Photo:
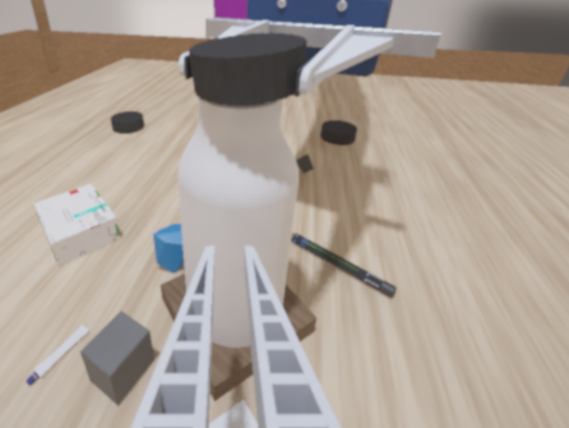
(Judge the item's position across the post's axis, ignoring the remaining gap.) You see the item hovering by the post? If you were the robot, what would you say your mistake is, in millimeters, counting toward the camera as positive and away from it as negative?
+6.2 mm
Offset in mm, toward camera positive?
6.2 mm
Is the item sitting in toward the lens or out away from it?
in
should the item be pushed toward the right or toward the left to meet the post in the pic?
toward the left
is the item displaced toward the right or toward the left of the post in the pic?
toward the right
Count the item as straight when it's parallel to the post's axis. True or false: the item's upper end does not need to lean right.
false
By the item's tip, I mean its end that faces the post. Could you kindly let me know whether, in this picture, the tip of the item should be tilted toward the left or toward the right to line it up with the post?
The tip should be tilted toward the left.
